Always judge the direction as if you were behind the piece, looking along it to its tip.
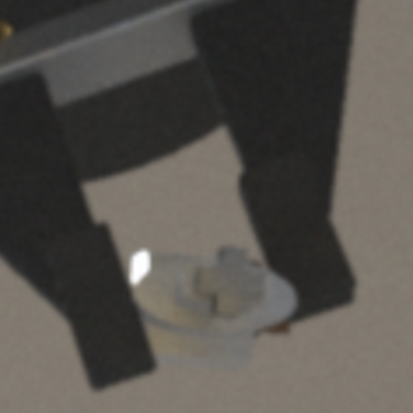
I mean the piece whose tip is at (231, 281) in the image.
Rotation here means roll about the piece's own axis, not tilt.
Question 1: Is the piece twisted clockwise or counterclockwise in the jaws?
Counterclockwise
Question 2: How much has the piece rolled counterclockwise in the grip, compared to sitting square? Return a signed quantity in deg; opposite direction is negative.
+24
